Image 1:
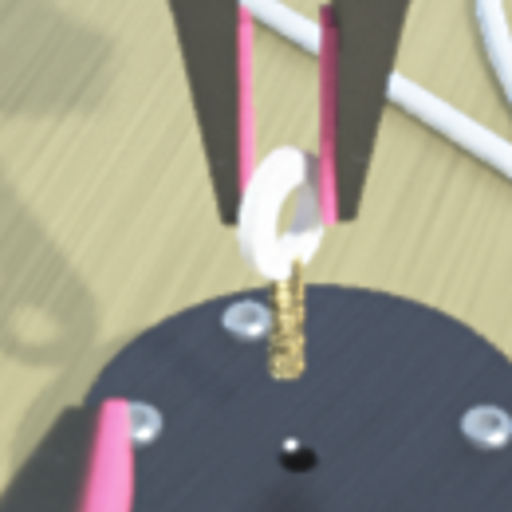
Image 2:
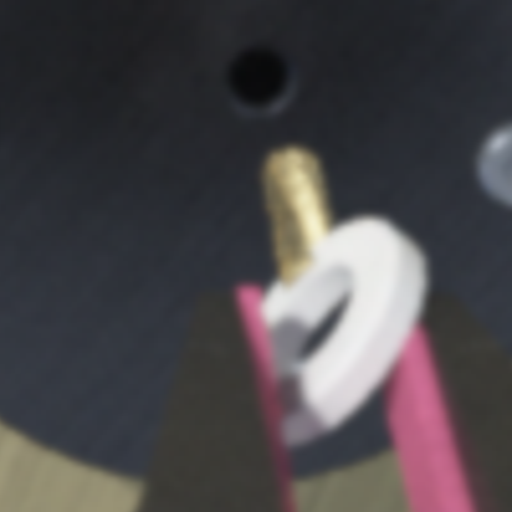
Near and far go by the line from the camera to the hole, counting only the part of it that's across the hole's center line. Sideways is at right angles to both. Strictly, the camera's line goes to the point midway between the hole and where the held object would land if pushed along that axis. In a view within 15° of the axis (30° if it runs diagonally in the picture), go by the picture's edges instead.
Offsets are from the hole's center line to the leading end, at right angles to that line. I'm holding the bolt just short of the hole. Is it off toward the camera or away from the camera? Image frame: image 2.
It's off away from the camera.

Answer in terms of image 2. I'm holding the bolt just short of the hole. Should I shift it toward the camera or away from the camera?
I should shift it toward the camera.

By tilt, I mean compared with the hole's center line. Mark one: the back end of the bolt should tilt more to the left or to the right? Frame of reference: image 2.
right

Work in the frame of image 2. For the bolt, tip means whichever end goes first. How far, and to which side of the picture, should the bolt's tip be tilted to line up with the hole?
5° to the left

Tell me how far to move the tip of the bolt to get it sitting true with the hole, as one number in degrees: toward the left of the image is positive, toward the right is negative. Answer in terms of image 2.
5°

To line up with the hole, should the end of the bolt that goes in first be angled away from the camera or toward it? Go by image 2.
away

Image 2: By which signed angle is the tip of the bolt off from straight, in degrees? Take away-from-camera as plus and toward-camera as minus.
-9°

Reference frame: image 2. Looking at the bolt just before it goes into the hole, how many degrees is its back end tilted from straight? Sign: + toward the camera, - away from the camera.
-9°
